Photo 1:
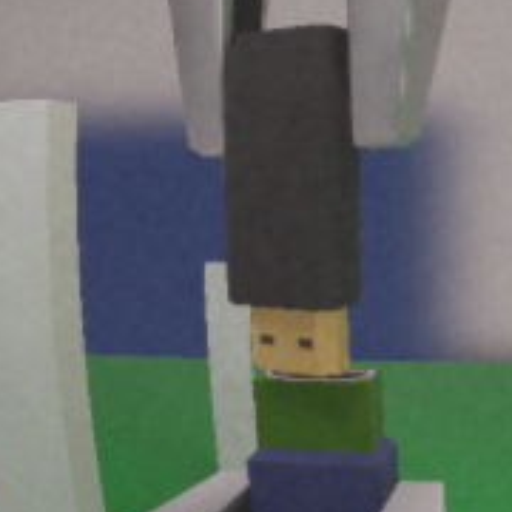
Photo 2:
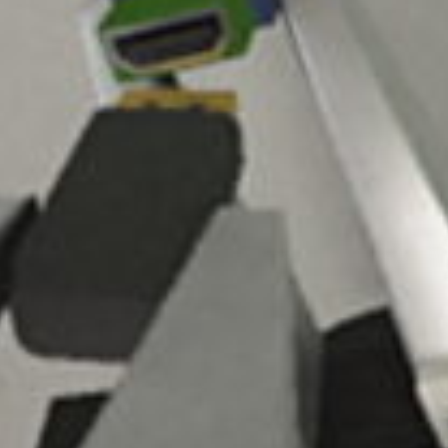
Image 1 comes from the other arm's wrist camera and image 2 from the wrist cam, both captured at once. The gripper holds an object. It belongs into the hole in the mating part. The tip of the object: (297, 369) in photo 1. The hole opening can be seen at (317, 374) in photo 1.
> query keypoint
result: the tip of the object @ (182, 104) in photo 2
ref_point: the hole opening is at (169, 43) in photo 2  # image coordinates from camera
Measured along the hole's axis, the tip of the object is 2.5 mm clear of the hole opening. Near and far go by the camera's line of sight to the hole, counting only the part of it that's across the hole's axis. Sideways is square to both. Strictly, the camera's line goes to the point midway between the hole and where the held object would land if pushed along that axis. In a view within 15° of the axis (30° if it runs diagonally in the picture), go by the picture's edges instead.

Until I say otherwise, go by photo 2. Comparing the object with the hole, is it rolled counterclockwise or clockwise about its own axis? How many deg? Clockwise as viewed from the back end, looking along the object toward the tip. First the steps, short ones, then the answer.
Across its tip, its midline runs from (127, 103) to (238, 105)
Matched to the hole, that would run from (130, 116) to (235, 92)
So it's rolled about 15° clockwise
Answer: Clockwise, 15°
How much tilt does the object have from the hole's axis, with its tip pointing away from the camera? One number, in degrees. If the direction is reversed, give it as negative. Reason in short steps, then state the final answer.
Tip at (182, 104)
30 mm back along its center line: (125, 242)
If it were straight, that would be at (122, 240)
The difference has a component of 0.0 px closer to the camera
At about 7.72 px/mm, that's 0.0 / 7.72 = 0.0 mm
Its back end leans asin(0.0 / 30) = 0° that way
Answer: 0
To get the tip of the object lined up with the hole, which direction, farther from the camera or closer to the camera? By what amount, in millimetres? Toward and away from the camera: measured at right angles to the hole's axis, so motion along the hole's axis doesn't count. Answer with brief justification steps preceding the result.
Photo 2: tip at (182, 104), hole at (169, 43)
Photo 1: tip at (297, 369), hole at (317, 374)
Let g be the gap along the axis, d the offset away from photo 2's camera, and s the offset to the right in photo 2
s ≈ 4.7 mm
In photo 2 it looks 5.9 mm out along the axis: 0.47 g + 0.88 d - 0.03 s = 5.9
In photo 1 it looks 0.8 mm out along the axis: 0.97 g - 0.11 d - 0.21 s = 0.8
Solving: g = 2.5 mm, d = 5.5 mm
Answer: Closer, 5.5 mm
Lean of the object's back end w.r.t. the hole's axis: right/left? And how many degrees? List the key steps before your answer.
Tip at (182, 104)
30 mm back along its center line: (125, 242)
If it were straight, that would be at (122, 240)
The difference has a component of 3.1 px right
At about 9.98 px/mm, that's 3.1 / 9.98 = 0.3 mm
Its back end leans asin(0.3 / 30) = 1° that way, so its tip points left
Answer: Right, 1°
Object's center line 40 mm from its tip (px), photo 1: (291, 66)
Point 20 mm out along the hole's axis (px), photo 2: (129, 120)
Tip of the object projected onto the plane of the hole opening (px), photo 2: (186, 95)
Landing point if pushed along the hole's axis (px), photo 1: (298, 387)
